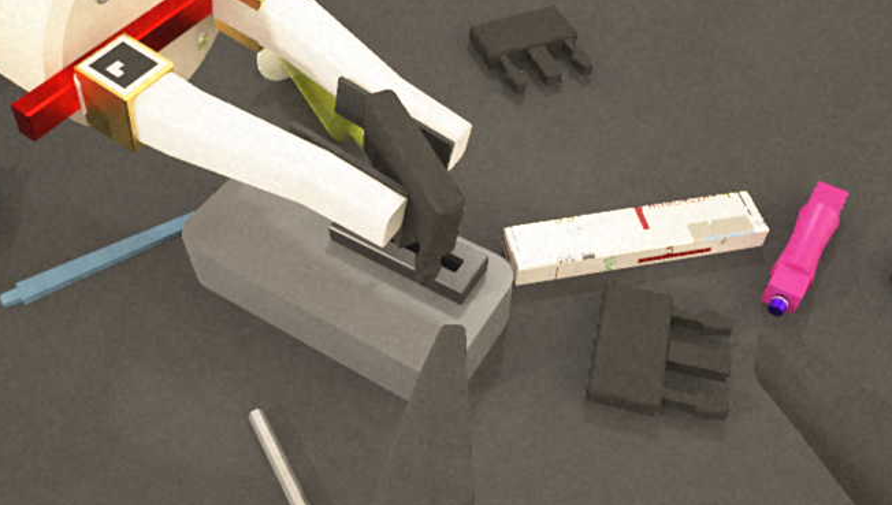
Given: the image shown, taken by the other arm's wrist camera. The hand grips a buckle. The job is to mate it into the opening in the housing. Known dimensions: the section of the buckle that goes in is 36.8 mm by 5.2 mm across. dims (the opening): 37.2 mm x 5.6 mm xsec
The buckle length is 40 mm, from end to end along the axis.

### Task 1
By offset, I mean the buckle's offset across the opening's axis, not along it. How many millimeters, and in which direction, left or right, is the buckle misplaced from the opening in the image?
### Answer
1.8 mm, left
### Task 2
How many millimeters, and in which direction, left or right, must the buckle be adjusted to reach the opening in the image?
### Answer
1.8 mm, right
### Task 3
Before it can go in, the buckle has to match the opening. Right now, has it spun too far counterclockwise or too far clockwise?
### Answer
clockwise
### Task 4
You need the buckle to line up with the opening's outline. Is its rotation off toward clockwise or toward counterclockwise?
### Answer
It's off toward clockwise.
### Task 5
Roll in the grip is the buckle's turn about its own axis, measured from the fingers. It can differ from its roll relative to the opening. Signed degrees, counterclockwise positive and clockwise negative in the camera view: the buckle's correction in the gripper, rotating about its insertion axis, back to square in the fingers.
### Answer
30°
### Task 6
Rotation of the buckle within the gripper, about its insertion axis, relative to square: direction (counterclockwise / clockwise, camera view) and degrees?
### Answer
clockwise, 30°
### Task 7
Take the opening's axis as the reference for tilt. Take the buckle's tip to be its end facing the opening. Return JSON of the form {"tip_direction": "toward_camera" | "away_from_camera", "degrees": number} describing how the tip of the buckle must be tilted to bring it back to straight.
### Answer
{"tip_direction": "toward_camera", "degrees": 6}
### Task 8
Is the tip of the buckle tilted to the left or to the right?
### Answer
The tip is tilted to the left.
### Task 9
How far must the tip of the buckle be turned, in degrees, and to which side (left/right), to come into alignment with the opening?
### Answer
7 degrees, right
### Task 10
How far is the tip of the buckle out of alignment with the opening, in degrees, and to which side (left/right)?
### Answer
7 degrees, left
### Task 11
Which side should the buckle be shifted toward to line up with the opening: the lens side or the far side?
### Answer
the far side
